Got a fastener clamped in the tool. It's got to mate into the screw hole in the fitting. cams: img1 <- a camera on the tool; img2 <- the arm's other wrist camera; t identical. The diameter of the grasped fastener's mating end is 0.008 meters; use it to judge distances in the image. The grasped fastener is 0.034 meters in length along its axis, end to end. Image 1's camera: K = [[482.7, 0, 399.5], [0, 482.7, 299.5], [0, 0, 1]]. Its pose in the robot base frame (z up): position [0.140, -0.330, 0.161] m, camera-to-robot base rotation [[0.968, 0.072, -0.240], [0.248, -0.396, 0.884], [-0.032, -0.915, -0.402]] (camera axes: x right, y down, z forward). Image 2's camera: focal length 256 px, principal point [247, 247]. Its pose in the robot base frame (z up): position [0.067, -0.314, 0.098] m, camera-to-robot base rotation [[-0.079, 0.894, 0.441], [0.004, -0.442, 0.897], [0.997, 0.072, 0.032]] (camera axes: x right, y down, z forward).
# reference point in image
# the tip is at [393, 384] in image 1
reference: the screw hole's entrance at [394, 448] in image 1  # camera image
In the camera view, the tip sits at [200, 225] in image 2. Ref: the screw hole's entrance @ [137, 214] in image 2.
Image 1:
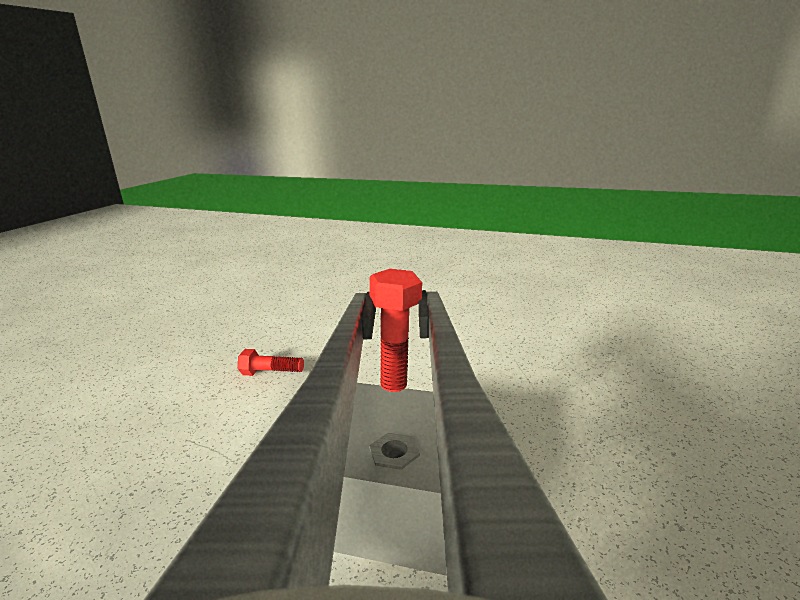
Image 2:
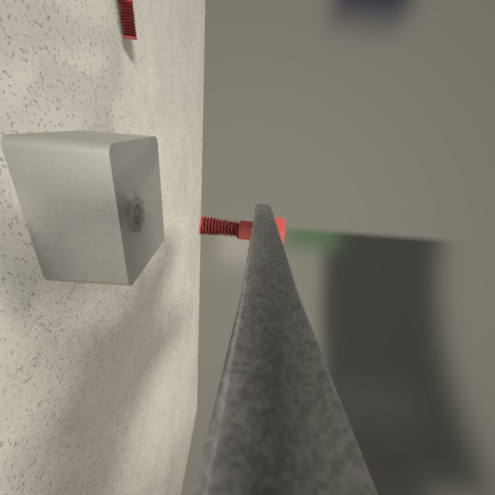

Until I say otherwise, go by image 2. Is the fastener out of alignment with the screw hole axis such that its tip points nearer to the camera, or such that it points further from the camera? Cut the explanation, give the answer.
nearer
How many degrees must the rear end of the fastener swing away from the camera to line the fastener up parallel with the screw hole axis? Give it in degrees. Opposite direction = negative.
-2
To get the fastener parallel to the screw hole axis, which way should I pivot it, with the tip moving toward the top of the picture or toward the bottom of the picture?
down
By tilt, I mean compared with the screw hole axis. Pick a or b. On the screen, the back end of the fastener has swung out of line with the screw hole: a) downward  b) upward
a
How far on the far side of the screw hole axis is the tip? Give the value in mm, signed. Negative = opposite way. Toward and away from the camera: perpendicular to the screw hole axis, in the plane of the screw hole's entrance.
-1.9
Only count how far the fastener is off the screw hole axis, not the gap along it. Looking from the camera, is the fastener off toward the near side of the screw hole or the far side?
Near side
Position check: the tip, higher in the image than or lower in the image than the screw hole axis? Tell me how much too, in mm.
2.4 mm lower
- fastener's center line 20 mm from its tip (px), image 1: [394, 323]
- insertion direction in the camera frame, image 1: [0.03, 0.92, 0.40]
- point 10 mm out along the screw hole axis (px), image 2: [162, 216]
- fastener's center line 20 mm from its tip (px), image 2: [249, 230]
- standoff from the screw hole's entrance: 26.1 mm
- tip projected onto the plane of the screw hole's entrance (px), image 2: [135, 220]
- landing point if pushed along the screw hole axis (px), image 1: [396, 455]
